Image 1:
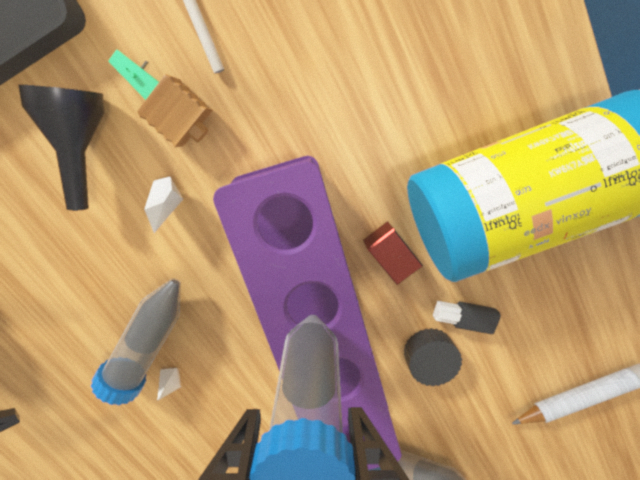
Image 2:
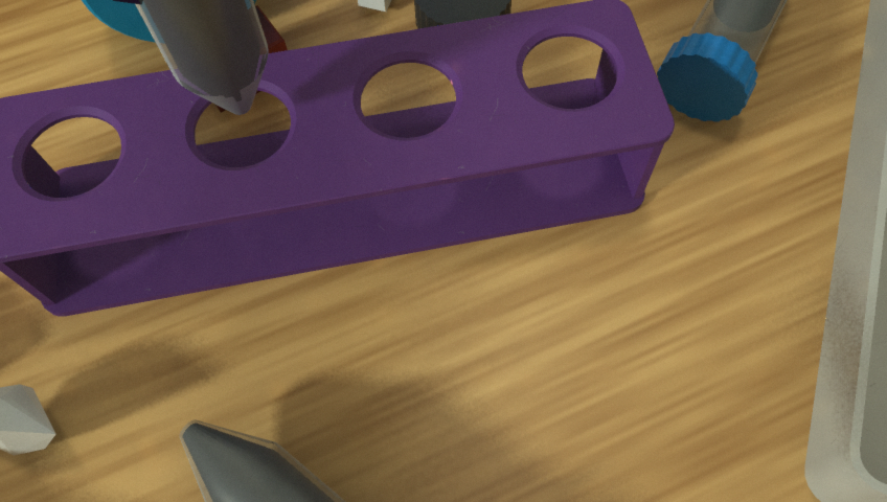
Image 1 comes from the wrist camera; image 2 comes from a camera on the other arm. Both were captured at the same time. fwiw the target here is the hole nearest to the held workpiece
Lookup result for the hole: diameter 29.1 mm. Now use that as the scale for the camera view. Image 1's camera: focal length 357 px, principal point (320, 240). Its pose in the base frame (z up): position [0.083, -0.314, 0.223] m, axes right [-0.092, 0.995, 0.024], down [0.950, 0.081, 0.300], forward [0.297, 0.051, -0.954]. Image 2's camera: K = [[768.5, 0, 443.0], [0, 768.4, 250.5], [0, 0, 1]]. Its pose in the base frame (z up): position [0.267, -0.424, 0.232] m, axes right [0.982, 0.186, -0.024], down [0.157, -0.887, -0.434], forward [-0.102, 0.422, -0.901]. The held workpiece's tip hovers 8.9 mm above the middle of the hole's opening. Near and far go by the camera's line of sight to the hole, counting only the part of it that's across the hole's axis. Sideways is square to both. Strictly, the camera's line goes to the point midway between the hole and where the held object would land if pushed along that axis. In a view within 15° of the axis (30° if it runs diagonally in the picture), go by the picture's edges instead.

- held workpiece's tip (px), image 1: (312, 319)
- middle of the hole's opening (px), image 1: (312, 308)
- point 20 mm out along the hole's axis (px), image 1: (313, 327)
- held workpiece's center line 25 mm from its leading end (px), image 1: (311, 348)
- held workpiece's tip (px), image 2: (240, 105)
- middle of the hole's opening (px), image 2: (240, 123)
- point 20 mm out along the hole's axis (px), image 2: (221, 80)
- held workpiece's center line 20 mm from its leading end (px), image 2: (222, 62)
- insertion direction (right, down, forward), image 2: [0.02, 0.43, 0.90]
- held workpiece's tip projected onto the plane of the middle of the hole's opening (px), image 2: (248, 123)
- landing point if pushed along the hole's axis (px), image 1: (312, 311)

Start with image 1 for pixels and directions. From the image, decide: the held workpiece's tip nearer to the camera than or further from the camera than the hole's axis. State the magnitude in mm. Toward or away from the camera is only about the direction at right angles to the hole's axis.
further, 2.3 mm

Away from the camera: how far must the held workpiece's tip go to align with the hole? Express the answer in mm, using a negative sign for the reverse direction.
-2.3

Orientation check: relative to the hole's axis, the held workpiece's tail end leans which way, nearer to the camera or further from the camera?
further

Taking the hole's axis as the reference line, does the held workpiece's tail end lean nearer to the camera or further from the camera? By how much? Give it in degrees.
further, 2 degrees

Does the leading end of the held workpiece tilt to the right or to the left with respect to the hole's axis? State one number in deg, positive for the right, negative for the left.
2

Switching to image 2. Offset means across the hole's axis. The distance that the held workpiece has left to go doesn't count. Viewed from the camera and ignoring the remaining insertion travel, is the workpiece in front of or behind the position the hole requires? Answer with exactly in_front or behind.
in_front

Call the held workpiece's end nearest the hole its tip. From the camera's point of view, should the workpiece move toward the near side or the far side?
Toward the far side.
